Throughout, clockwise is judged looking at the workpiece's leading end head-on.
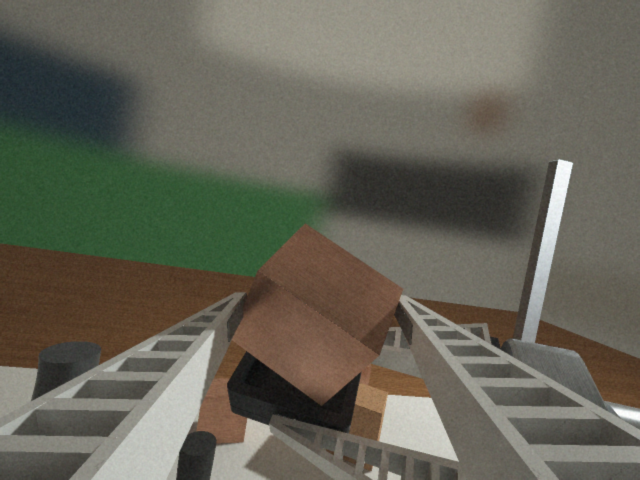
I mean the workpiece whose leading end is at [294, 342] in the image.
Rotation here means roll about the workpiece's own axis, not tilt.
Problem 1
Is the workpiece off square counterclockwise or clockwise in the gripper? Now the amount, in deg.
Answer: counterclockwise, 26°
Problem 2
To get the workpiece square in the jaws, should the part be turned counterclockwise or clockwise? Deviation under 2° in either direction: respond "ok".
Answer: clockwise
